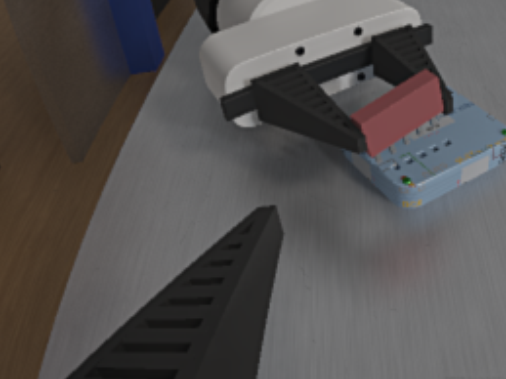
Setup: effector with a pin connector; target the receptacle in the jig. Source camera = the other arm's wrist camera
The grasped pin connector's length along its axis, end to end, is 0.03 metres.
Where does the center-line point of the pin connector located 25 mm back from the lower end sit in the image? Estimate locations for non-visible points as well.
(396, 103)

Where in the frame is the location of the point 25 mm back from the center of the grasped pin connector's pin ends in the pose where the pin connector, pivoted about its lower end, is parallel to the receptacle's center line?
(406, 98)

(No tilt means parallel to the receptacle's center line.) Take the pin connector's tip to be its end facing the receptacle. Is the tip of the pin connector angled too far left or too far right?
Too far right

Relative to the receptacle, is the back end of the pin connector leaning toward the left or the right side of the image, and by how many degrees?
Toward the left side, 10 degrees

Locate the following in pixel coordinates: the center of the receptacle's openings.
(422, 154)

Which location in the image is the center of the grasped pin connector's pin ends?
(406, 142)

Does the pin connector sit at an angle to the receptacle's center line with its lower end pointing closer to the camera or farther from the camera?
Farther

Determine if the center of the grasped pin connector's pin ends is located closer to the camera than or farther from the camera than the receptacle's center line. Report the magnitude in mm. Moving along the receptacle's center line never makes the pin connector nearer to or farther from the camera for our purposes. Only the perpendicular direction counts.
Closer, 11 mm

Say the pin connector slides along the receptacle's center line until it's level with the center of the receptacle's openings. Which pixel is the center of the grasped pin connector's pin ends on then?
(407, 169)
